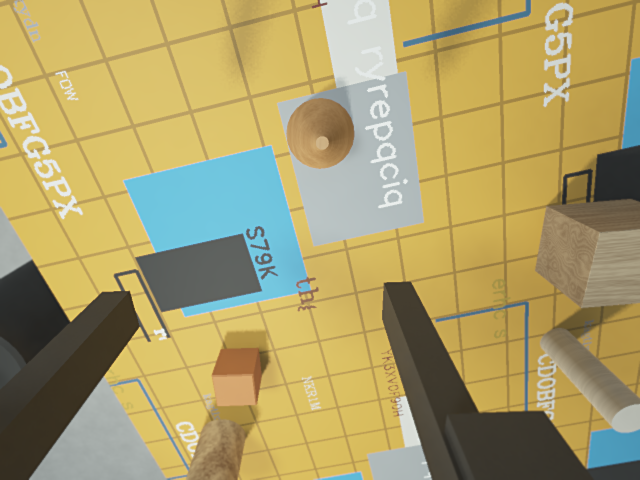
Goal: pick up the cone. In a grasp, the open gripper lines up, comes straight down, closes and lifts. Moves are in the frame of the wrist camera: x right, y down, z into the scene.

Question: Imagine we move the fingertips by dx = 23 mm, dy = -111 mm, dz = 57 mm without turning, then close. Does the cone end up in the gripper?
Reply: No.

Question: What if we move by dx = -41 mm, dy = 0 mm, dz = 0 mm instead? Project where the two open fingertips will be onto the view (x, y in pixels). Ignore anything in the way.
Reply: [32, 307] and [279, 299]

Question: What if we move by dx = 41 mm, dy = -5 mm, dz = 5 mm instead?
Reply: [244, 292] and [481, 284]

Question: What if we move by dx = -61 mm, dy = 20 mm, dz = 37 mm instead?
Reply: [51, 333] and [246, 326]

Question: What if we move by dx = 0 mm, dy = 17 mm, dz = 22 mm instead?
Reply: [161, 334] and [373, 327]
